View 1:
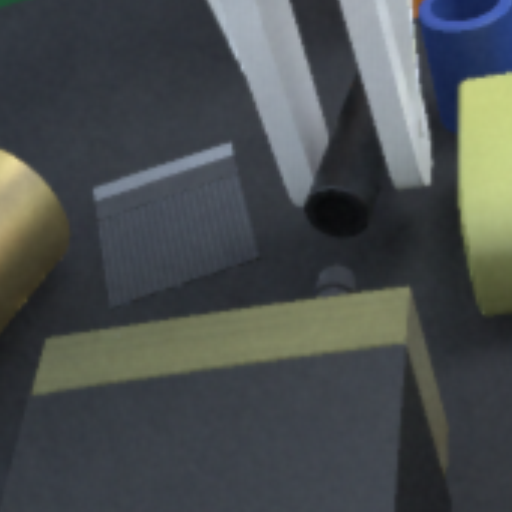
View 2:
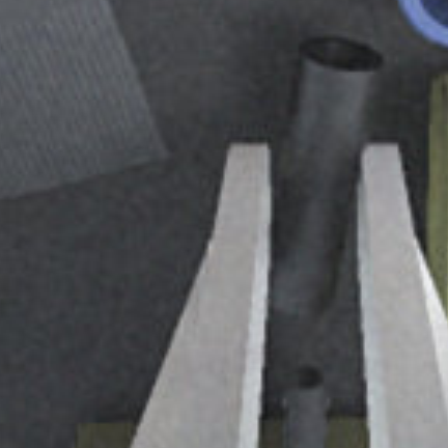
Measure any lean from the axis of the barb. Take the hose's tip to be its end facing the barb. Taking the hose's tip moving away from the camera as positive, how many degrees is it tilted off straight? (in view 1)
3°

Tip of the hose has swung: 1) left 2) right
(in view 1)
1

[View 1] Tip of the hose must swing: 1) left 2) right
2

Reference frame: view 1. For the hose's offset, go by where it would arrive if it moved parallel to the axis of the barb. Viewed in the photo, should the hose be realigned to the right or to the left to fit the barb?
Right

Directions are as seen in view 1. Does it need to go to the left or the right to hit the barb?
right

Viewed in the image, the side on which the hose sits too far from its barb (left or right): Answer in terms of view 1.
Left
